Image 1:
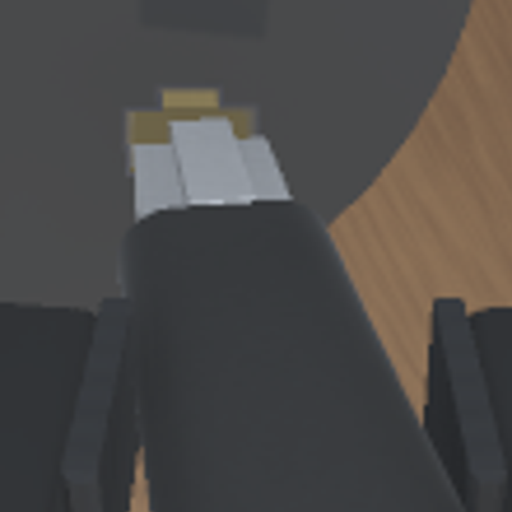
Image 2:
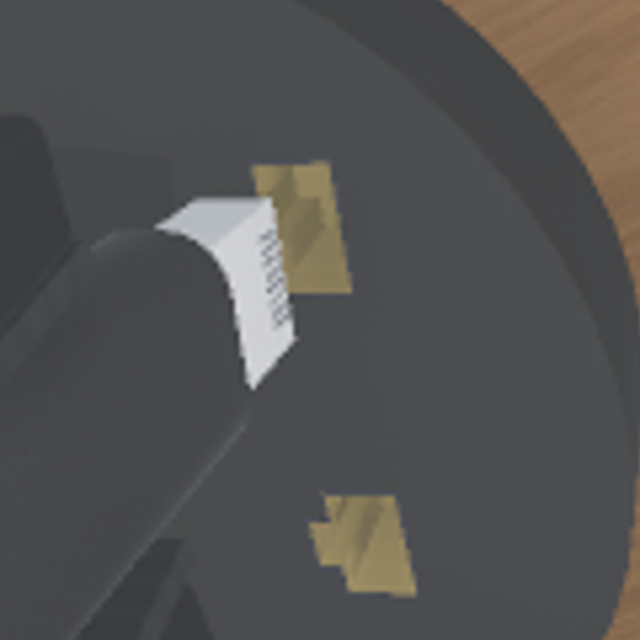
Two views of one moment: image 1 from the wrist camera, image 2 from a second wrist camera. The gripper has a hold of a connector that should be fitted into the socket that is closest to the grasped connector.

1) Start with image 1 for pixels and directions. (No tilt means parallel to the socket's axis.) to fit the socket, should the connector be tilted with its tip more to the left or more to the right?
right

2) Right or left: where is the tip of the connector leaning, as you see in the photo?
left

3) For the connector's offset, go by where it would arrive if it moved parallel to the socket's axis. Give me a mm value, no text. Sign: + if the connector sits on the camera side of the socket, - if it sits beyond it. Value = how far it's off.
1.7

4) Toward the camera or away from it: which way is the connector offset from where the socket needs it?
Toward

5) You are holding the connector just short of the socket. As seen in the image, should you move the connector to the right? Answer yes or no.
No

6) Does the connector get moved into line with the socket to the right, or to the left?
left

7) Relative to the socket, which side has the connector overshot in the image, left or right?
Right
